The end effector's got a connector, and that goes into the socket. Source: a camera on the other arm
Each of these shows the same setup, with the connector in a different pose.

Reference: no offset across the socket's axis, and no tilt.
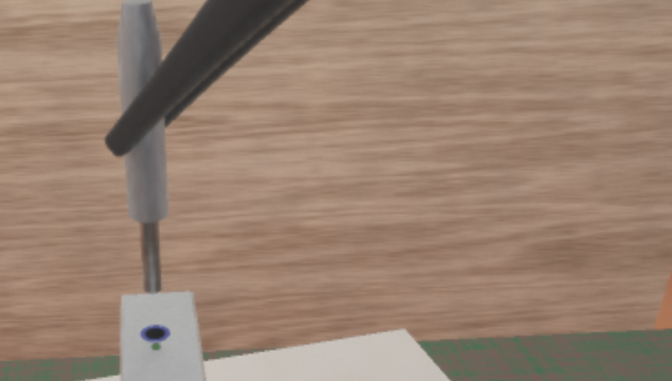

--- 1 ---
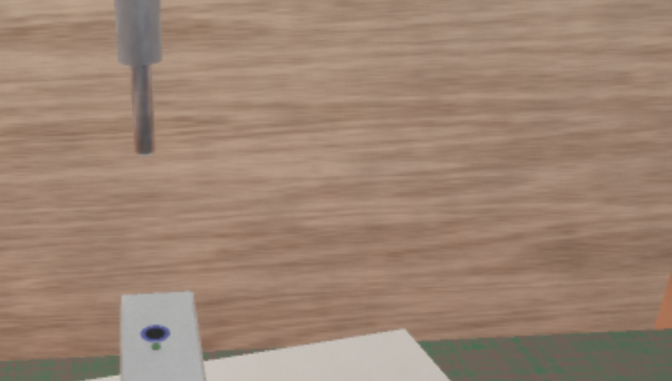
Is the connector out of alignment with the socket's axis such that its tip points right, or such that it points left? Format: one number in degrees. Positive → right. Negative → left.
0

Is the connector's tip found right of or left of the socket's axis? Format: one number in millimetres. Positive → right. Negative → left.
0.0

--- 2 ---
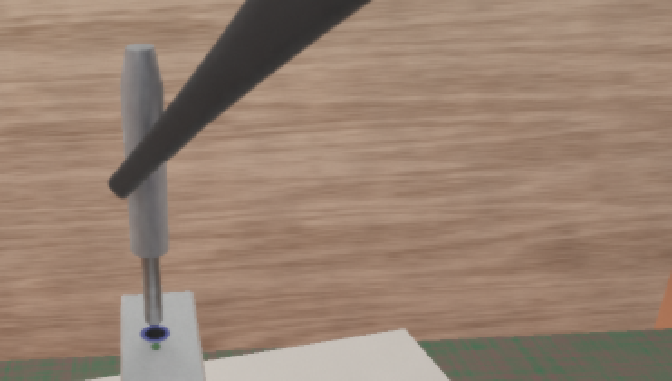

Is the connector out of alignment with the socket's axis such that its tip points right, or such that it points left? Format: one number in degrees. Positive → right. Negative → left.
0

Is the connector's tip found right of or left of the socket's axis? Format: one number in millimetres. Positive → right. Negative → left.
-0.1

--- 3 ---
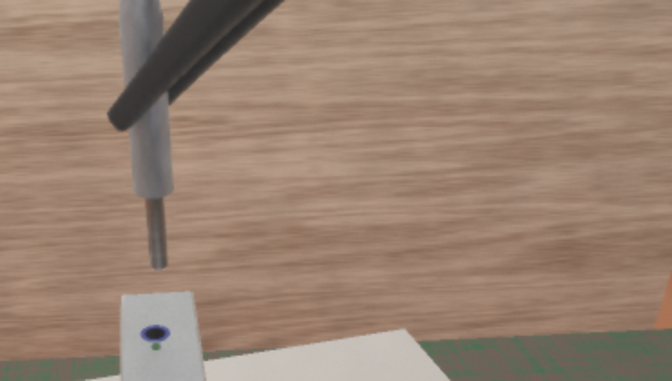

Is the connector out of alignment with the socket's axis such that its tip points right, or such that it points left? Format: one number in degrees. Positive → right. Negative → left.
1

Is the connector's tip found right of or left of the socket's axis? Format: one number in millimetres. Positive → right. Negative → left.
1.6

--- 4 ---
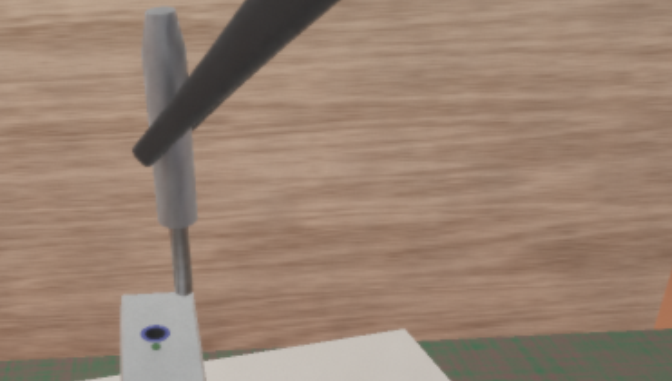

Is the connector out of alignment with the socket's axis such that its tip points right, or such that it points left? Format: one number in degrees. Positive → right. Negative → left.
3

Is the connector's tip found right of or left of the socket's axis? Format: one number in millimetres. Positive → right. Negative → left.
6.6

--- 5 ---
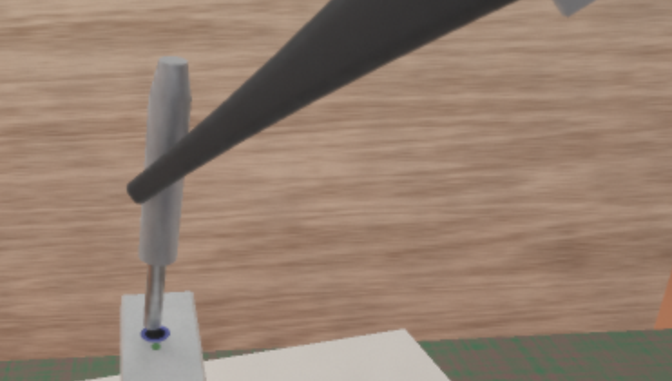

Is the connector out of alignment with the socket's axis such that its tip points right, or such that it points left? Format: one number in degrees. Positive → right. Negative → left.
-6

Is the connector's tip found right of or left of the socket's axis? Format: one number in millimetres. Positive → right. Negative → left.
-0.6

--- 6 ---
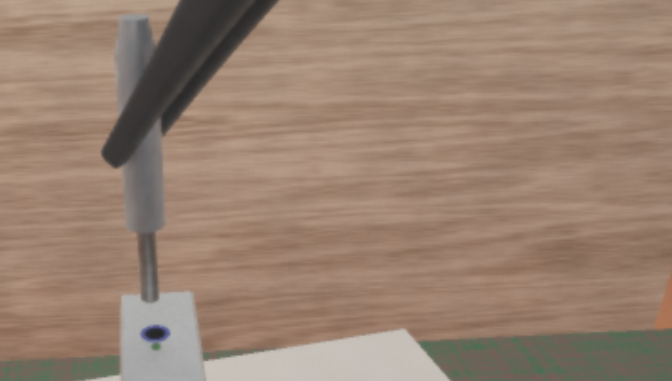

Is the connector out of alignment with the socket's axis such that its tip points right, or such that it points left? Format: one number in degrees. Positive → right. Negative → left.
0

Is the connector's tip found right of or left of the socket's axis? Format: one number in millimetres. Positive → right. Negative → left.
-0.7

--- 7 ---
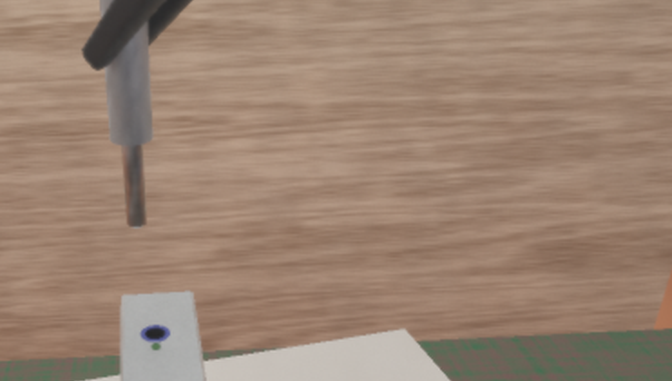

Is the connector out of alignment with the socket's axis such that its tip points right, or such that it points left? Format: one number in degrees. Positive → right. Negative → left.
0

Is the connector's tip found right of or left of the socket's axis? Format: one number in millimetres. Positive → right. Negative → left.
-2.4
